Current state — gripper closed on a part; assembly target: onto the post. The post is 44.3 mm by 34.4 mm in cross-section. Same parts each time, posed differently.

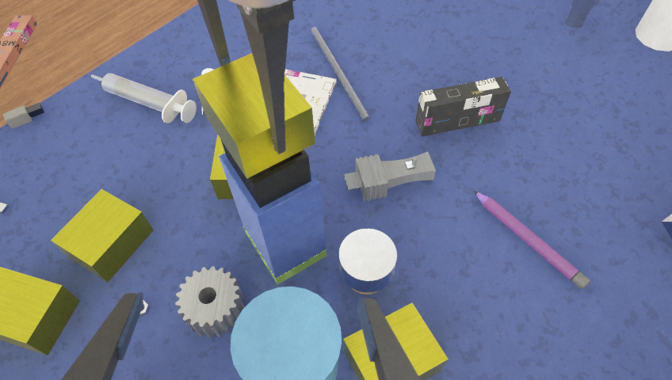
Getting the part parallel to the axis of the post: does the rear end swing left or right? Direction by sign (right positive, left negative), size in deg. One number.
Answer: 0

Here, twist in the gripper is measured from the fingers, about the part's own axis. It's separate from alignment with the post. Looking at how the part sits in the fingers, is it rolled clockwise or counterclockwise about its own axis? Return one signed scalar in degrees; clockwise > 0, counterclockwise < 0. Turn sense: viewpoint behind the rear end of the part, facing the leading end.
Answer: 0

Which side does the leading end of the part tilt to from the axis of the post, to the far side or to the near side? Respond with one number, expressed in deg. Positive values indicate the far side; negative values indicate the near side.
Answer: 0

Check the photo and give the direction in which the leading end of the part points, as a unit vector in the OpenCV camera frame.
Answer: [0.03, 0.55, 0.83]

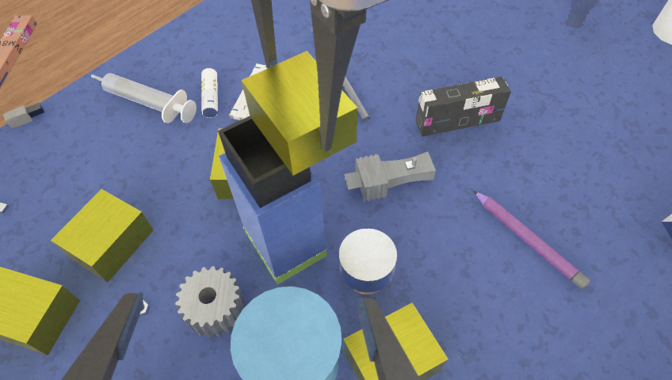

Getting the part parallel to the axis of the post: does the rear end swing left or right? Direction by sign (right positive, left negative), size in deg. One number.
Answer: 0

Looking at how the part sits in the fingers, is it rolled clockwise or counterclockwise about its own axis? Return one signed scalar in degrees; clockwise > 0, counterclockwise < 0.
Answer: 0

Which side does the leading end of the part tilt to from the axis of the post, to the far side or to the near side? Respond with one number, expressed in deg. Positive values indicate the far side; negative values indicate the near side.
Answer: 0

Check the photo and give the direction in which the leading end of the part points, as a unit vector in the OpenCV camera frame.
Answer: [0.03, 0.55, 0.83]

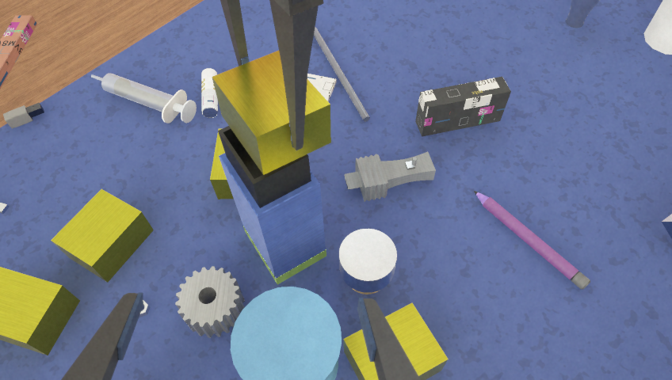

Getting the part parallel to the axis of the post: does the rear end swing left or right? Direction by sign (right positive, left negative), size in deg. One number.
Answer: -2

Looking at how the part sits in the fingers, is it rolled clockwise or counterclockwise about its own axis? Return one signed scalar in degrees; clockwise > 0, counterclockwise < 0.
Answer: 0

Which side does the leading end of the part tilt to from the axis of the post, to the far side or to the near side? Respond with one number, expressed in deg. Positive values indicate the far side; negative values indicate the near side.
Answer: -3

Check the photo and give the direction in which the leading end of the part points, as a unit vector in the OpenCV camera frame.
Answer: [0.01, 0.60, 0.80]

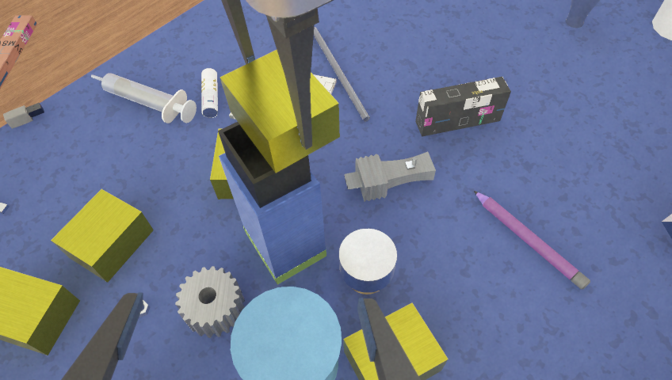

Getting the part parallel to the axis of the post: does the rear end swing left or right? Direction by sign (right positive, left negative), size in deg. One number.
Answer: 1

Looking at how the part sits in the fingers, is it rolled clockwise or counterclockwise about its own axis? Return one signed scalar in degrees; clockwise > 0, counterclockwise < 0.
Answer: -2

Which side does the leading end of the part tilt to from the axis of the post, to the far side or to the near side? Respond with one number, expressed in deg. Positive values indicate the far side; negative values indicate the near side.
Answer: 2

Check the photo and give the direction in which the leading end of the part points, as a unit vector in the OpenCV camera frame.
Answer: [0.03, 0.52, 0.85]

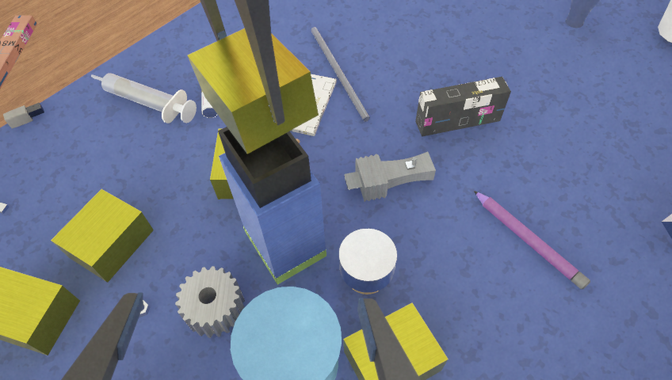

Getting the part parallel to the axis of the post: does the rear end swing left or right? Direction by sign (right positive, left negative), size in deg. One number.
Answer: 4

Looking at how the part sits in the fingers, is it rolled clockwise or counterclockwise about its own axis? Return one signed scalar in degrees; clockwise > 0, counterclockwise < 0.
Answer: -1

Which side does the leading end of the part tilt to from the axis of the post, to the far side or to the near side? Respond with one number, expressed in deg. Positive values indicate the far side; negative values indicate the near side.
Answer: -5

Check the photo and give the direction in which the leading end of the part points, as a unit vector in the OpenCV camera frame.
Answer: [0.12, 0.60, 0.79]

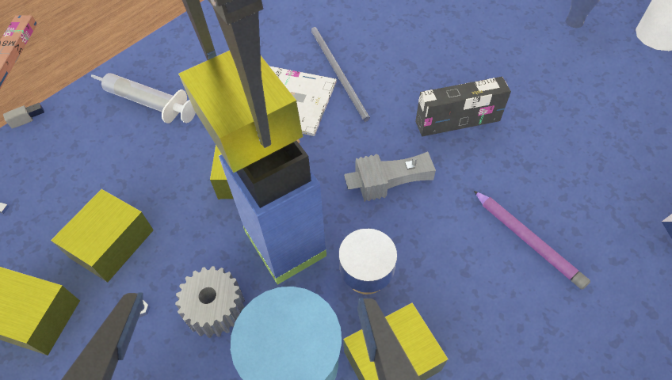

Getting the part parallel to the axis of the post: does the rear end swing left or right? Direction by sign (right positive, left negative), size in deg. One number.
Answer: 2

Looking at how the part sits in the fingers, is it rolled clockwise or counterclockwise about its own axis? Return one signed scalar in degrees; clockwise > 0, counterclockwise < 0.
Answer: 0

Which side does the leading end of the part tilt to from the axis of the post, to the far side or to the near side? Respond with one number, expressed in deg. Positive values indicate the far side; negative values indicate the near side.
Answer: 0

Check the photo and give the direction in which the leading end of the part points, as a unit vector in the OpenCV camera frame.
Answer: [0.07, 0.54, 0.84]

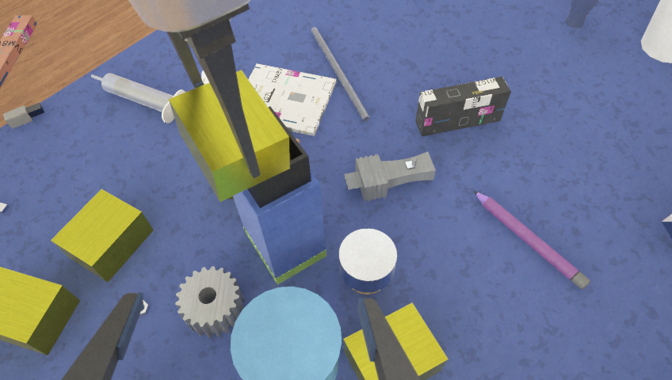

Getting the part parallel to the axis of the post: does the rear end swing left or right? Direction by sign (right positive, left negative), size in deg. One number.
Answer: -4

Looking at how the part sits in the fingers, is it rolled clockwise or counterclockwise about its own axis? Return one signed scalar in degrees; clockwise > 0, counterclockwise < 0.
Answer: 0

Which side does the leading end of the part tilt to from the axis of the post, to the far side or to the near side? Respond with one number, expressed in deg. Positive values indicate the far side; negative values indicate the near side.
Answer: 3

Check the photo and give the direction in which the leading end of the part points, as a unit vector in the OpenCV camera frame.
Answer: [-0.05, 0.52, 0.85]

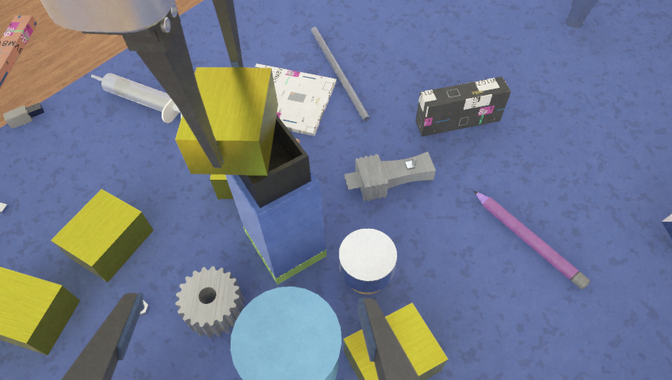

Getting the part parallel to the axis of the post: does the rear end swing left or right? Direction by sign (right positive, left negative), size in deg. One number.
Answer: 0

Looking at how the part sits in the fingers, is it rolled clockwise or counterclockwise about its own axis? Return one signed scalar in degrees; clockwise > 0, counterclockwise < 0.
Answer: -3

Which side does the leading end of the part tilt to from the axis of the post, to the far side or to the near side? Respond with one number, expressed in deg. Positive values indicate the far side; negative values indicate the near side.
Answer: -1

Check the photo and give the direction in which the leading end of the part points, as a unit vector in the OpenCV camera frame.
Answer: [0.04, 0.57, 0.82]
